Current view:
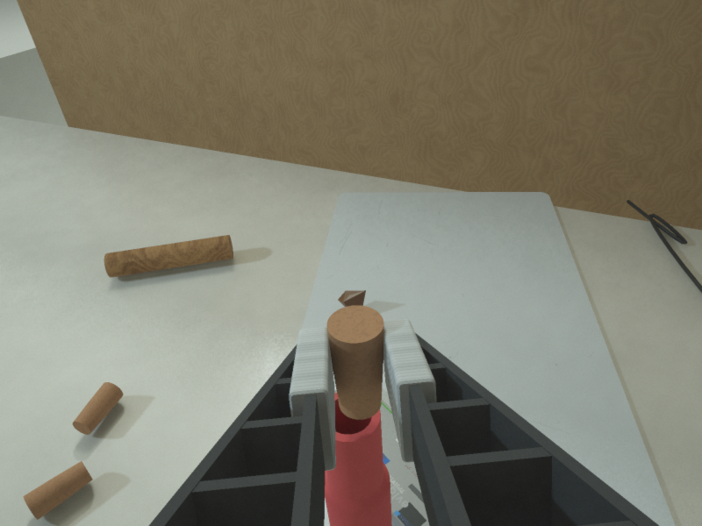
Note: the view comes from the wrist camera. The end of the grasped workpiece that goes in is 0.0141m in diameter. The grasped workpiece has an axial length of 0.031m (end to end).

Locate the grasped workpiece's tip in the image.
x=360, y=402
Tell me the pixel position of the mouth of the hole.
x=349, y=414
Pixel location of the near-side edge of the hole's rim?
x=350, y=434
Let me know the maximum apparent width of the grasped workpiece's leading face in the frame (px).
42
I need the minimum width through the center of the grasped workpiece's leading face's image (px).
33
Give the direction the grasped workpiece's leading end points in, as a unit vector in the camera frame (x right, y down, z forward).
[0.05, 0.83, 0.56]
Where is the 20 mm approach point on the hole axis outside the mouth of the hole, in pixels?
x=344, y=370
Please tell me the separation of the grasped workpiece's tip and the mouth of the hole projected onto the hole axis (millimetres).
9.0
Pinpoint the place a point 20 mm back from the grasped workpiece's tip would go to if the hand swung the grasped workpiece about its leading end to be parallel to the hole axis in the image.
x=355, y=355
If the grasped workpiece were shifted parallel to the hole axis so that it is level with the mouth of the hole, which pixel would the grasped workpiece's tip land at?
x=361, y=421
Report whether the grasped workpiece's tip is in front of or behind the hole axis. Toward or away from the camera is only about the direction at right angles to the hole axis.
in front
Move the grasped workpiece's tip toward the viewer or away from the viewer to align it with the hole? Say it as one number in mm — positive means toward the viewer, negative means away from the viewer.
-3.1
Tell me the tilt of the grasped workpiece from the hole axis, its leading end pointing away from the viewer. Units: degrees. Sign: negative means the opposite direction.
-2
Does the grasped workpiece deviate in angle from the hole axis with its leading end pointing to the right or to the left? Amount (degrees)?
1° left
